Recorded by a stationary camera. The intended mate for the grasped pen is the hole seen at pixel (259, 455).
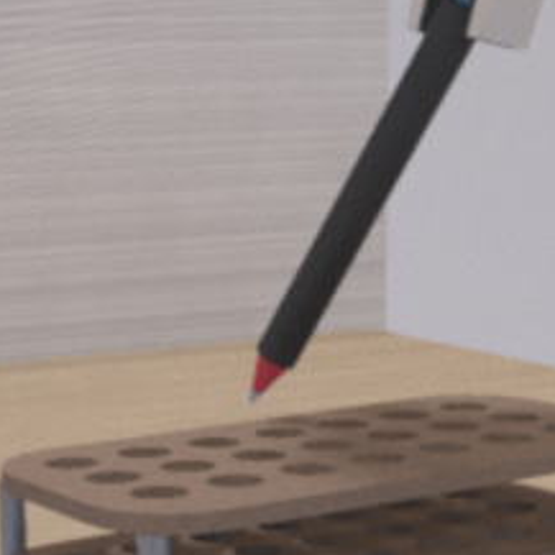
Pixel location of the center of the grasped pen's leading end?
(250, 401)

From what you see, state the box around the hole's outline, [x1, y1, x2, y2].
[231, 449, 286, 461]

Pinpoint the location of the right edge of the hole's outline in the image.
(286, 455)

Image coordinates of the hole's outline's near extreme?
(259, 461)

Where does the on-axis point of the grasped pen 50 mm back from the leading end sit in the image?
(368, 187)

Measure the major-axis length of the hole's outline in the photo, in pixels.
55 px

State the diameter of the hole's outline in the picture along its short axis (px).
11 px

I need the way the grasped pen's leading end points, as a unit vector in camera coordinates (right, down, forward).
[-0.41, 0.74, 0.53]

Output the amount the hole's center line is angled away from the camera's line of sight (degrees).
78.4°

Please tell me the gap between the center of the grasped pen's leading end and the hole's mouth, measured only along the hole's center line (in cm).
0.21 cm

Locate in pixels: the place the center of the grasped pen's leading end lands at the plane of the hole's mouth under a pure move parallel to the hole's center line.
(251, 412)

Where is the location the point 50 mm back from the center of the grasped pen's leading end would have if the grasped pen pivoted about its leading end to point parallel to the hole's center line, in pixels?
(248, 146)

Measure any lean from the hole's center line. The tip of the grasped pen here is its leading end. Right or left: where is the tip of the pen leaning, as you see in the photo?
left

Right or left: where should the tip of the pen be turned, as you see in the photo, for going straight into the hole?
right

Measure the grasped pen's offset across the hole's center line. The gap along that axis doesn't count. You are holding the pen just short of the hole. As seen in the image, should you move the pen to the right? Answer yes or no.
Yes

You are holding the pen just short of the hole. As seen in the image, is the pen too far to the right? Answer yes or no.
No

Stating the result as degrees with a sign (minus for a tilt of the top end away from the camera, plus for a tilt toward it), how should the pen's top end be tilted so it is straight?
-18.3°

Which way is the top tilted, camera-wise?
Toward the camera.

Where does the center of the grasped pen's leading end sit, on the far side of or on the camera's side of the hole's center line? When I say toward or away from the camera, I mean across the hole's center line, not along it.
Far side
